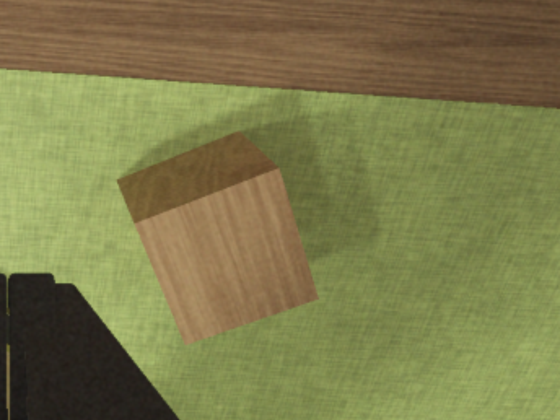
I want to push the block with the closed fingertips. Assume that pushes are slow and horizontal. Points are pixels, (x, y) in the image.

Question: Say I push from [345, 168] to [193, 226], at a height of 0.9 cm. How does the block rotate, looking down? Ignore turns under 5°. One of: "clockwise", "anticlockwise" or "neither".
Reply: neither
